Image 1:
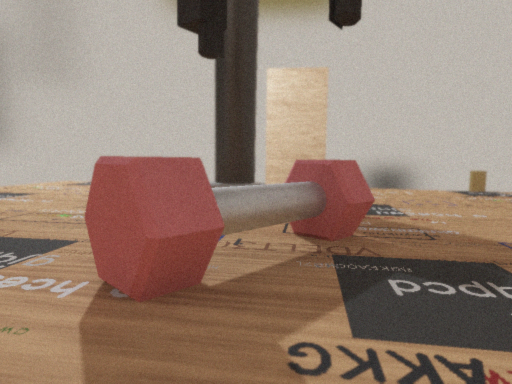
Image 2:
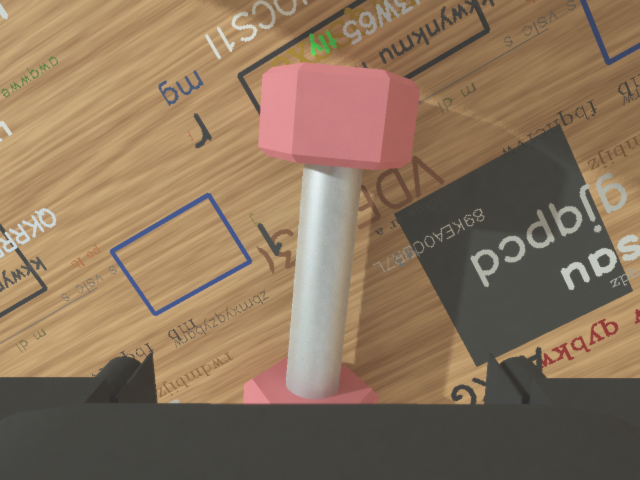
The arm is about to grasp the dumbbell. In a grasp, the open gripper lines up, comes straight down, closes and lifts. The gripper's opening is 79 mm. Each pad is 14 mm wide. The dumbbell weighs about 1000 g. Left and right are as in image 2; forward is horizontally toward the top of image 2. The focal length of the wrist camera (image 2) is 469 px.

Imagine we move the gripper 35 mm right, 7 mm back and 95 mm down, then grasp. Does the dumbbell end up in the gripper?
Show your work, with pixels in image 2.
Open fingertips: [313, 281] and [493, 281]
Their height above the table: 21 mm
Way in: a finger hits the dumbbell at [312, 310].
Answer: No.

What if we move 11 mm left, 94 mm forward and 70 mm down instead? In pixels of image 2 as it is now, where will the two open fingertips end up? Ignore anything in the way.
[173, 21] and [407, 19]

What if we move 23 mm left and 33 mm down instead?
[117, 323] and [373, 323]

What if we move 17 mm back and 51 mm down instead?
[210, 348] and [434, 348]

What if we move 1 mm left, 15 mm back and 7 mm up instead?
[146, 454] and [488, 455]
